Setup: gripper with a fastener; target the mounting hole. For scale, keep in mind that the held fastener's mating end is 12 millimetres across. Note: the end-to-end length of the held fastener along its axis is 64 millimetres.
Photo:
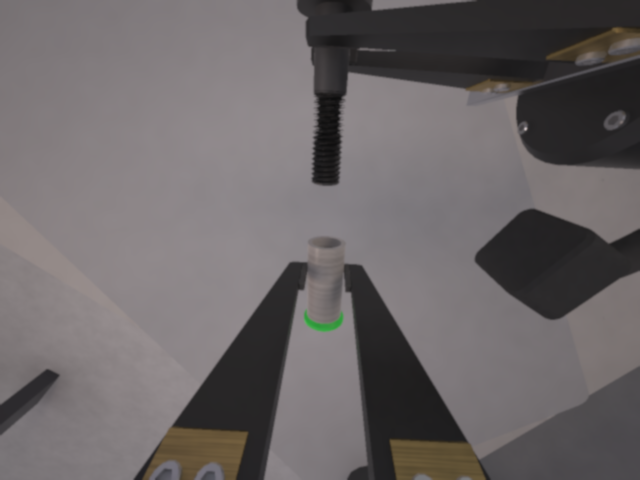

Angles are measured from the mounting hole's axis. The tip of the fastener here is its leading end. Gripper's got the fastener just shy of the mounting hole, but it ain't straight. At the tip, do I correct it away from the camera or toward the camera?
Toward
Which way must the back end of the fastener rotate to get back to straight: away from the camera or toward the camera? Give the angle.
Away from the camera, 8.1°
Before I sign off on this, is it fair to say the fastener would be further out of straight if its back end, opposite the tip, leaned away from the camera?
No
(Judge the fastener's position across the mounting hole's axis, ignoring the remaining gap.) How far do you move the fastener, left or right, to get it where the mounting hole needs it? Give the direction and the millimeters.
1.6 mm right
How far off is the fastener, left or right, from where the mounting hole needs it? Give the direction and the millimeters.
1.6 mm left
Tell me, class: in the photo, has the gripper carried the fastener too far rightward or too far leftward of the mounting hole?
It has carried it too far leftward.
